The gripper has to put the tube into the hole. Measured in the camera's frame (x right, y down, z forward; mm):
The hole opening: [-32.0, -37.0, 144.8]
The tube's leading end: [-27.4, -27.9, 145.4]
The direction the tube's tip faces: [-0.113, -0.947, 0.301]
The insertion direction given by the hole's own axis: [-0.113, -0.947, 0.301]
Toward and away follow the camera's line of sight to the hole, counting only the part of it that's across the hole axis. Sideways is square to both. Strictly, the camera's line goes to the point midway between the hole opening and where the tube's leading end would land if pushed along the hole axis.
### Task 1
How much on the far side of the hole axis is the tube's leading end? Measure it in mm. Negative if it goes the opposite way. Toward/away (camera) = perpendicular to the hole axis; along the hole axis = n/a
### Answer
3
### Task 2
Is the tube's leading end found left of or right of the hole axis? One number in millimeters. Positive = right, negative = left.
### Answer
4
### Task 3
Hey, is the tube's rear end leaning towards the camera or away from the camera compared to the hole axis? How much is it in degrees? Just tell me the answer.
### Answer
0 deg
